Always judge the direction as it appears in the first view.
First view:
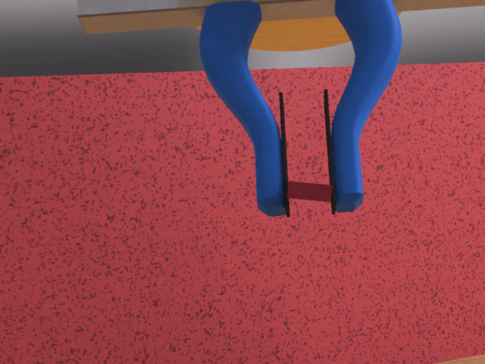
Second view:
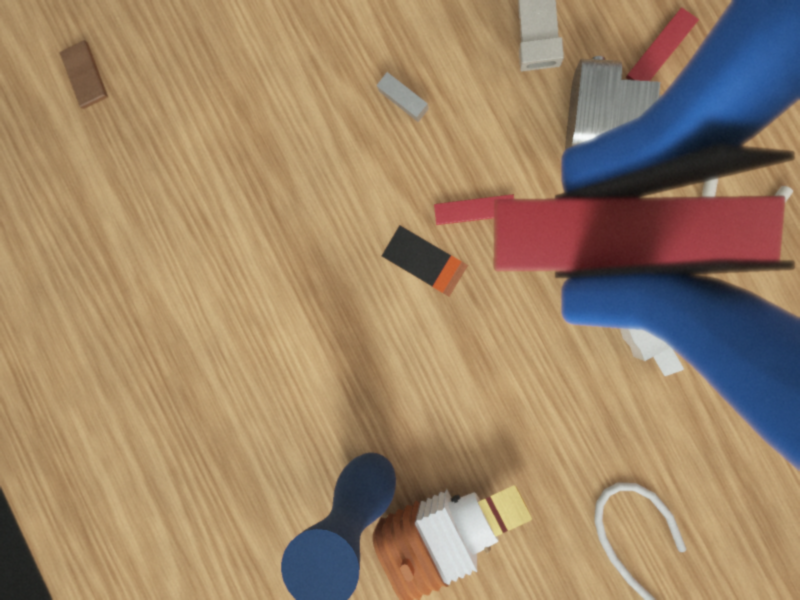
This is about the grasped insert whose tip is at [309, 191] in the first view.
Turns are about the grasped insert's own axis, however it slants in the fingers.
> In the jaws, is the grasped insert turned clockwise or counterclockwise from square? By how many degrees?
Clockwise, 9 degrees
